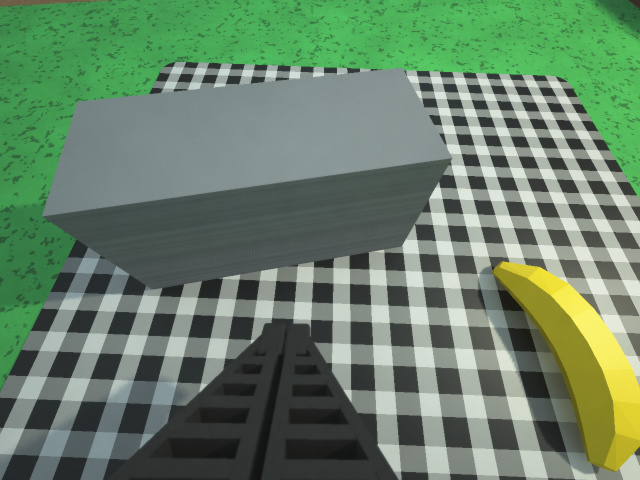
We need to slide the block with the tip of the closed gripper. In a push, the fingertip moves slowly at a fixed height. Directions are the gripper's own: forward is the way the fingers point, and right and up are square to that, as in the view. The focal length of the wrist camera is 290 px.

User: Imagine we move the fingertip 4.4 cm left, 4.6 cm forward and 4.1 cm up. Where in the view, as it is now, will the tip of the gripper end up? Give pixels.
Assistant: (197, 196)

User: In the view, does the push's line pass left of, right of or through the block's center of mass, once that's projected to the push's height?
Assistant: Left of it

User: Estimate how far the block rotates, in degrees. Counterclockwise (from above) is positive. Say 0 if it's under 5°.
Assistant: -16
